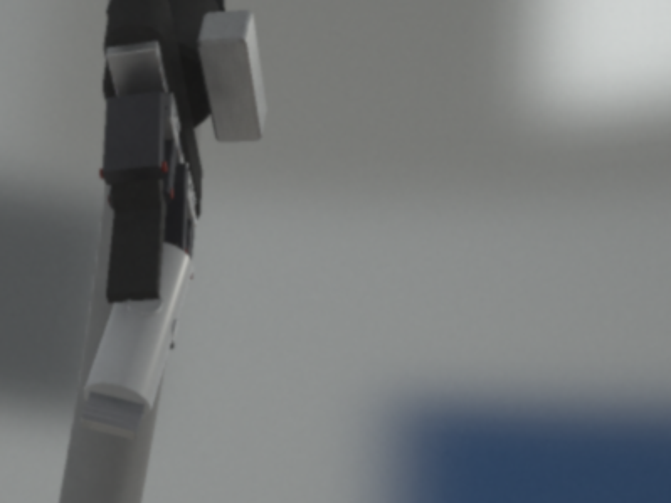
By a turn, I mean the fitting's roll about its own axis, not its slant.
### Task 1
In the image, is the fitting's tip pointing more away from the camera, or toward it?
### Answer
toward
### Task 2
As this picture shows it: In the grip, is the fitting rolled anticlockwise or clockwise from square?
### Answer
clockwise
